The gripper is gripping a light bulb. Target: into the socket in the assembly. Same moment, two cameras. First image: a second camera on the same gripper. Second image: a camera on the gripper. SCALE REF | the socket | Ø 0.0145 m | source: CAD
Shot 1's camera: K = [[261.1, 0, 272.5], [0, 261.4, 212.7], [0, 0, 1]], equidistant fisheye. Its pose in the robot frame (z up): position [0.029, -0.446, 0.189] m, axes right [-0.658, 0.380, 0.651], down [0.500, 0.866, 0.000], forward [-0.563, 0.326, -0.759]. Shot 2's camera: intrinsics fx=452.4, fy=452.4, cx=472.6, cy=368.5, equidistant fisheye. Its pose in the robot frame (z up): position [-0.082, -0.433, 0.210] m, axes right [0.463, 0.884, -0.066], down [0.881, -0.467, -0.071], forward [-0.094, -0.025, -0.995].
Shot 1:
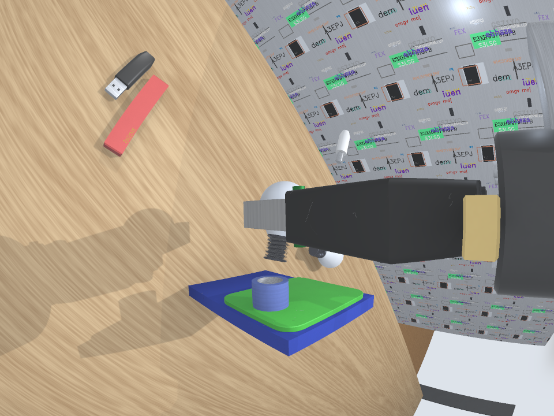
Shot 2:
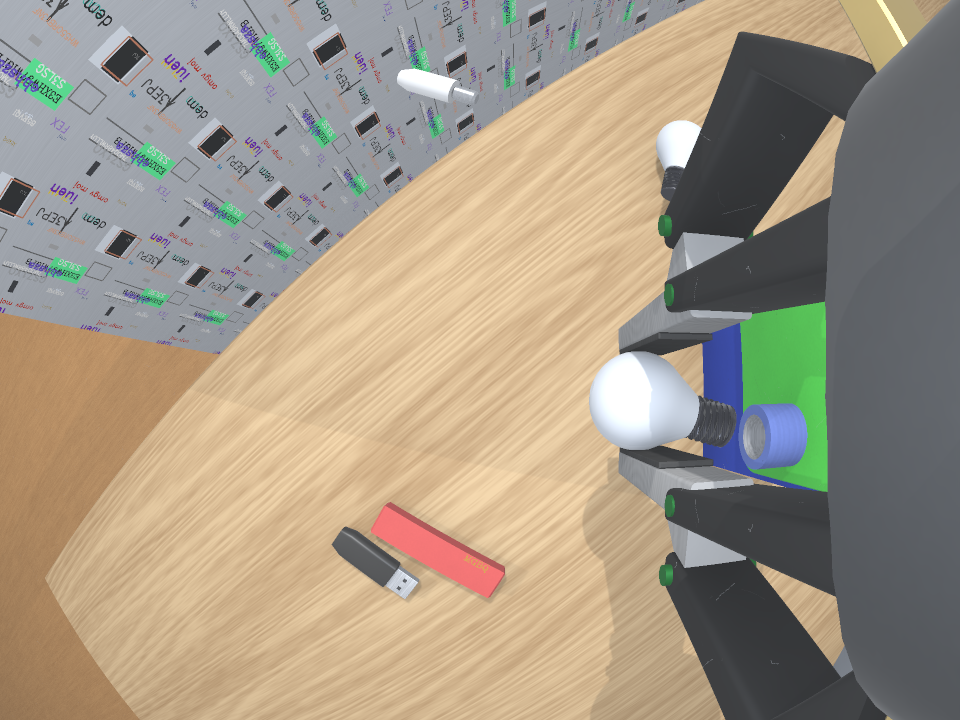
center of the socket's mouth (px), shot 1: [270, 280]
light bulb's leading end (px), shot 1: [274, 260]
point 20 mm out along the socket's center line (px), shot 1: [269, 245]
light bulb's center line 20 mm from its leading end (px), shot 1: [281, 225]
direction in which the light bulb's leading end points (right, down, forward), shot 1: [-0.18, 0.97, -0.16]
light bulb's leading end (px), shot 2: [725, 426]
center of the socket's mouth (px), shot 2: [753, 437]
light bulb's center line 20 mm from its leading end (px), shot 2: [671, 410]
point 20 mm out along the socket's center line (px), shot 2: [700, 439]
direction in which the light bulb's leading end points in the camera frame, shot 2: [0.96, 0.27, -0.08]
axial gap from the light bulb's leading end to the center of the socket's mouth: 11.0 mm
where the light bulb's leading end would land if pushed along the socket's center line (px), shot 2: [754, 425]
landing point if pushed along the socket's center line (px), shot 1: [275, 279]
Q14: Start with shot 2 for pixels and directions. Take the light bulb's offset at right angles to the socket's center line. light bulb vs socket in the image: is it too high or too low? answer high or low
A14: high
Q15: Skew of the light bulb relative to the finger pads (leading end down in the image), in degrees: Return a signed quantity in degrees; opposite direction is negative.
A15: 16
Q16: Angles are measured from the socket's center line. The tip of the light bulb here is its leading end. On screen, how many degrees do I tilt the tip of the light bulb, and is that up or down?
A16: 16°, up
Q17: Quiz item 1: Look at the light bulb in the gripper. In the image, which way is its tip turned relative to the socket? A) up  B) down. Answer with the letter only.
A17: B
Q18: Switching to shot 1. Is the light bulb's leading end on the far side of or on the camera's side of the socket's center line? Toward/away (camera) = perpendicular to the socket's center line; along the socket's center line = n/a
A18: far side
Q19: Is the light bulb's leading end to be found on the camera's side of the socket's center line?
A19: no
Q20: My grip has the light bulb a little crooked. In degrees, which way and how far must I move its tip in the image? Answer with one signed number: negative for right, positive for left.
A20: -12°
